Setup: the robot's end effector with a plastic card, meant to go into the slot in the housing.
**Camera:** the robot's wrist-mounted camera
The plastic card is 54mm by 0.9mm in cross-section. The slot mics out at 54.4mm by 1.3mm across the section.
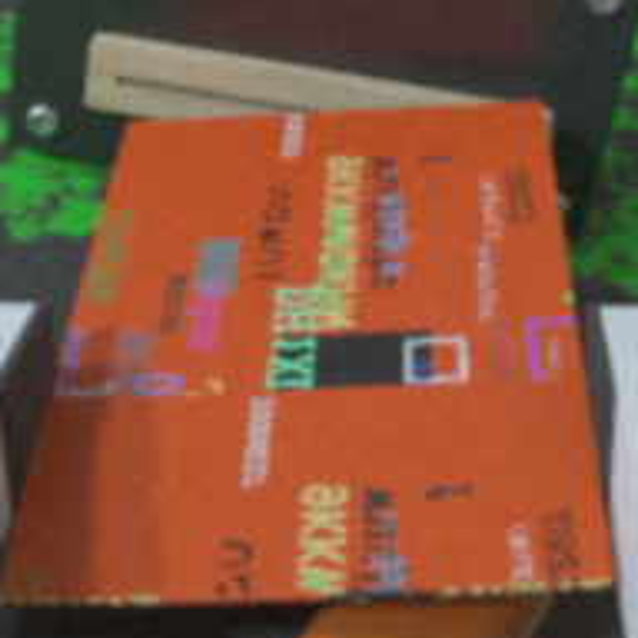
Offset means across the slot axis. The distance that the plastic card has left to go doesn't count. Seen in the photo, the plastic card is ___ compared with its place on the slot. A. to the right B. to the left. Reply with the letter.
A
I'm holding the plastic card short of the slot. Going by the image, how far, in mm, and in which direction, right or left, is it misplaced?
2 mm, right
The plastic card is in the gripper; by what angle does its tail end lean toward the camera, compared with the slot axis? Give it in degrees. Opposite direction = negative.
-2
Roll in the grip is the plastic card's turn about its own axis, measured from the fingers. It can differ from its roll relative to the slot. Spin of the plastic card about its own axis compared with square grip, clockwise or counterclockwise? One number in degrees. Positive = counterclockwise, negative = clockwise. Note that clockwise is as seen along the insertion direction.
2
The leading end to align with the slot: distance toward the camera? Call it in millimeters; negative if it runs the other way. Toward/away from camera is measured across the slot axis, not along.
-2
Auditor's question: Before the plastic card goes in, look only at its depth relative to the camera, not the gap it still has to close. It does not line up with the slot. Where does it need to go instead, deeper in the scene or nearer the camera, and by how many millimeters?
Deeper in the scene, 2 mm
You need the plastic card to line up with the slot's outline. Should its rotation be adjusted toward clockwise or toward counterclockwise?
It should be adjusted toward clockwise.
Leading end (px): (334,113)
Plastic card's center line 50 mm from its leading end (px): (316,347)
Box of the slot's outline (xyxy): [123, 77, 512, 152]
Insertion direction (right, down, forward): [0.00, -0.47, 0.88]
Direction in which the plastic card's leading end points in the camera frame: [-0.03, -0.51, 0.86]
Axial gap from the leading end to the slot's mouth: 3 mm
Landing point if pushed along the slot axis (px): (335,101)
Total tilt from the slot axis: 3 degrees
